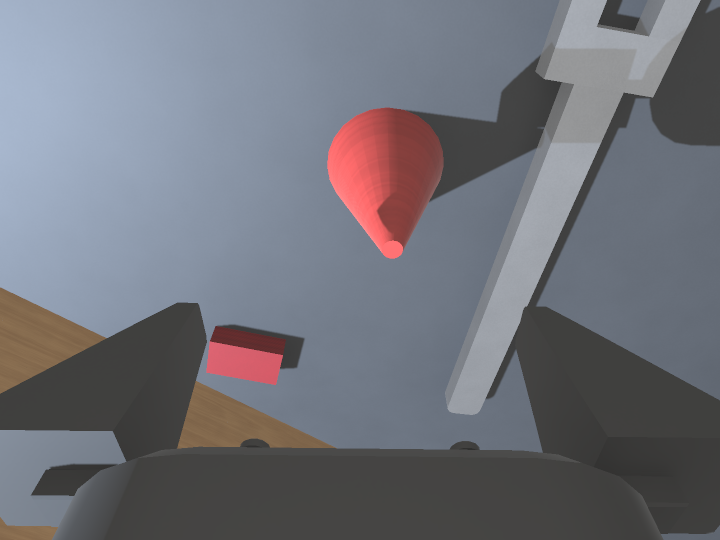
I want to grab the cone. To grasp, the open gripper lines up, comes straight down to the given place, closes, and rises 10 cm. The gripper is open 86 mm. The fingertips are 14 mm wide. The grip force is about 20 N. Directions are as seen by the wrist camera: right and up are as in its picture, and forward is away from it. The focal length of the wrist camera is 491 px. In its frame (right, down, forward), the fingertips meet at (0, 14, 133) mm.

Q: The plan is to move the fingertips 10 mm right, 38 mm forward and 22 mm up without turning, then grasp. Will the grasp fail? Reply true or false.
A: false

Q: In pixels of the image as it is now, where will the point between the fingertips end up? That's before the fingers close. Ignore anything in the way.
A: (389, 248)

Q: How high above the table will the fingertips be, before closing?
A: 69 mm

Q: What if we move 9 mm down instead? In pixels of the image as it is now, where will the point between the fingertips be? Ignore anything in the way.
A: (361, 355)

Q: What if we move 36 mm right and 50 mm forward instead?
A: (456, 308)

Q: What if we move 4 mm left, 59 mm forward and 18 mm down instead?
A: (350, 351)

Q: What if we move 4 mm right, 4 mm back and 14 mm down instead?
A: (376, 379)

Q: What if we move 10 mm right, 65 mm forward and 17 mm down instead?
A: (384, 348)

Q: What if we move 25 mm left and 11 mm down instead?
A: (268, 361)

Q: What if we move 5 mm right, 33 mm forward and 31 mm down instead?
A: (376, 403)

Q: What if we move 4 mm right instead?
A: (374, 323)
